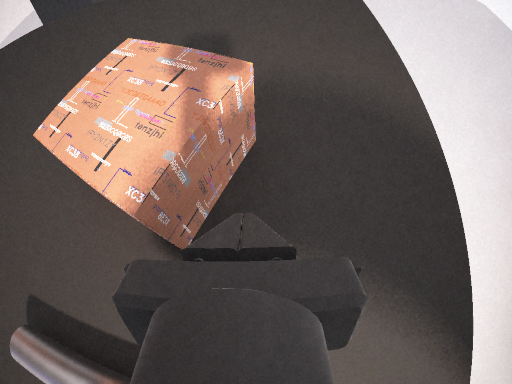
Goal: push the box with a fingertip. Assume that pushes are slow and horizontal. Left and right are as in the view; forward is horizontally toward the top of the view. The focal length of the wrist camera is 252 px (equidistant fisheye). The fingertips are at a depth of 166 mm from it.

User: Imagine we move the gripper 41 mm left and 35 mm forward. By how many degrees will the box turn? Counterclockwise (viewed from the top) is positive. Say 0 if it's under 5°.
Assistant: 0

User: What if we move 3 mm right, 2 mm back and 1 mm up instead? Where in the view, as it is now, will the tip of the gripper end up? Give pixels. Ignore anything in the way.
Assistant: (247, 222)

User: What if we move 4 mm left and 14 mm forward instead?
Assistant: (237, 201)
